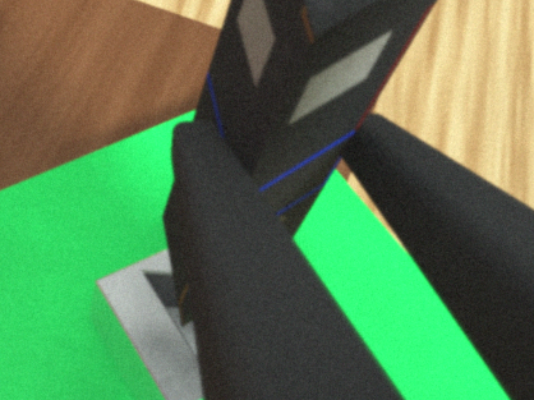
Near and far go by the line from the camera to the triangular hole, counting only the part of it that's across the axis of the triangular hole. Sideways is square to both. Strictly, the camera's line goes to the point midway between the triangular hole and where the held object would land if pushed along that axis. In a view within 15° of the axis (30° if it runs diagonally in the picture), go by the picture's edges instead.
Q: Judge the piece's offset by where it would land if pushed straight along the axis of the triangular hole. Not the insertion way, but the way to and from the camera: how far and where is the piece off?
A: 4.7 mm too close to the camera
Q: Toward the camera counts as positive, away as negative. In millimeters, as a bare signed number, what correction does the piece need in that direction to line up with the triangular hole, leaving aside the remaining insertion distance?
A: -4.7
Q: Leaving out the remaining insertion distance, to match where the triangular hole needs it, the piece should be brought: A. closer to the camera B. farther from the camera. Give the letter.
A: B
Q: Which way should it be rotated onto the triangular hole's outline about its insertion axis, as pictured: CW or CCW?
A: CCW
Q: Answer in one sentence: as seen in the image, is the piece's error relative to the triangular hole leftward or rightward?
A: Its error is leftward.
